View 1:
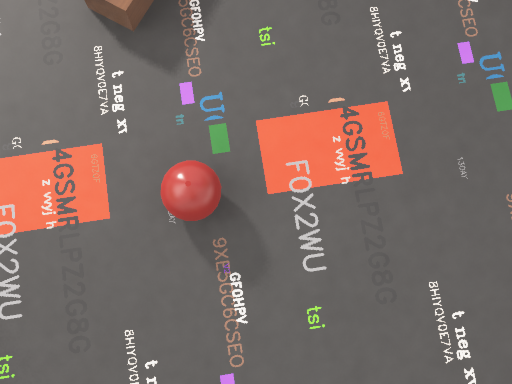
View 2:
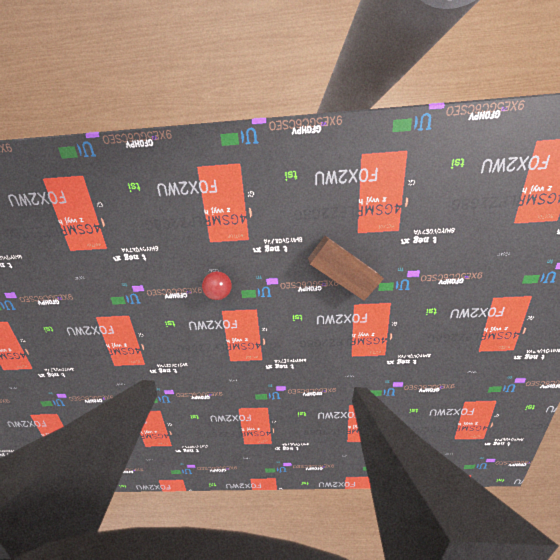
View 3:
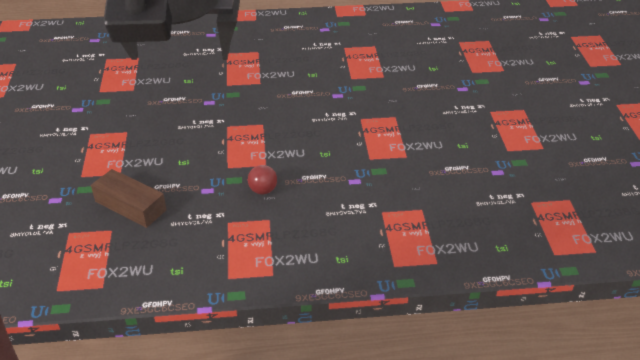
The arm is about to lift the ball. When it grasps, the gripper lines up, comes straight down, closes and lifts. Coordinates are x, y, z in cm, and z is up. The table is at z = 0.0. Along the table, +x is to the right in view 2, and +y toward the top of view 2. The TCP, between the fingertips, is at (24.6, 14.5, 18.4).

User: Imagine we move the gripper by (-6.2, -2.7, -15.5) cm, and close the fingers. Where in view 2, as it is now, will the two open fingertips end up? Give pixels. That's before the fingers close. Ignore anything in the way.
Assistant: (178, 291) and (250, 293)

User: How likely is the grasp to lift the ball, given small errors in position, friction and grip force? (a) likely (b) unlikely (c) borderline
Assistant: b

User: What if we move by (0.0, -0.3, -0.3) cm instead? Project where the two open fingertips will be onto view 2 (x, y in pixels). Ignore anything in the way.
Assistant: (161, 387) and (350, 393)

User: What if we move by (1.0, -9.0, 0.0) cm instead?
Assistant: (206, 524) and (352, 530)

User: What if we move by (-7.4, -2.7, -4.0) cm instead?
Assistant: (75, 367) and (202, 371)

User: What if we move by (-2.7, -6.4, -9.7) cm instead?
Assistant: (197, 356) and (283, 359)
